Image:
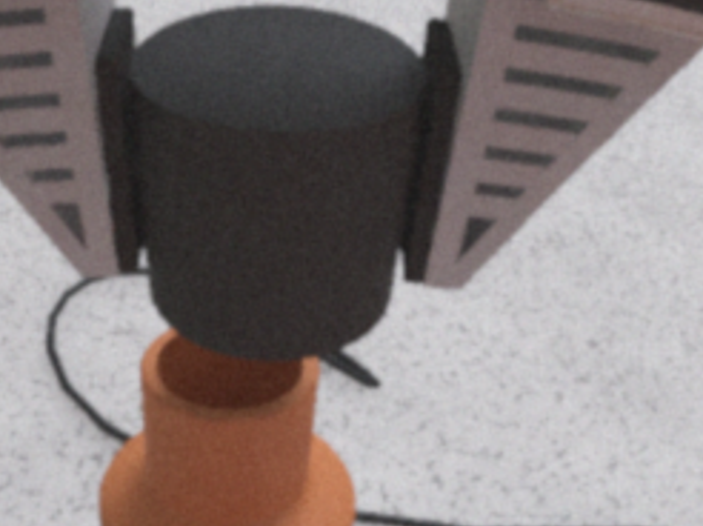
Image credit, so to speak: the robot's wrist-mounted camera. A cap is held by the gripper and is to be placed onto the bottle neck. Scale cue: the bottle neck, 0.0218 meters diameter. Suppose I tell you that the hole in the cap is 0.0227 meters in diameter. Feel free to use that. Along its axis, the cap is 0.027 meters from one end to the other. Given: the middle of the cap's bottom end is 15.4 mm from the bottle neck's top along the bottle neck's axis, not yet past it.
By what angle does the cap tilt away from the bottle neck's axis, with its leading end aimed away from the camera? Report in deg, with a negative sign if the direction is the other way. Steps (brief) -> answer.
If it were straight, the cap would be seen about 57° from end-on
It's seen about 50° from end-on
Its back end leans 57 - 50 = 7° toward the camera, so its leading end points away from the camera
Final answer: 7

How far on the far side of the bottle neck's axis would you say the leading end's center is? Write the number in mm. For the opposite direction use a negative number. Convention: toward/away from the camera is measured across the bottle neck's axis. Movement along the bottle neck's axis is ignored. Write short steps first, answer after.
Leading end at x=270, y=280, bottle neck at x=229, y=362
Gap along the axis ≈ 15.4 mm
Pushed straight on, it lands at x=264, y=387
Its miss has a component of 23.8 px toward the camera
Scale that way ≈ 5.11 px/mm
Offset = 23.8 / 5.11 = 4.7 mm
Final answer: -4.7

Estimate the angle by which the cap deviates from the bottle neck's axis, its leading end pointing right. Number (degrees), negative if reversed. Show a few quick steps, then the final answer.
Leading end at x=270, y=280
20 mm back along its center line: x=276, y=126
If it were straight, that would be at x=280, y=115
The difference has a component of 3.9 px left
At about 10.81 px/mm, that's 3.9 / 10.81 = 0.4 mm
Its back end leans asin(0.4 / 20) = 1° that way, so its leading end points right
Final answer: 1
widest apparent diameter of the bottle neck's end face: 173 px
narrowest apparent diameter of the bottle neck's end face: 103 px
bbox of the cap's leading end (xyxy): [149, 212, 391, 363]
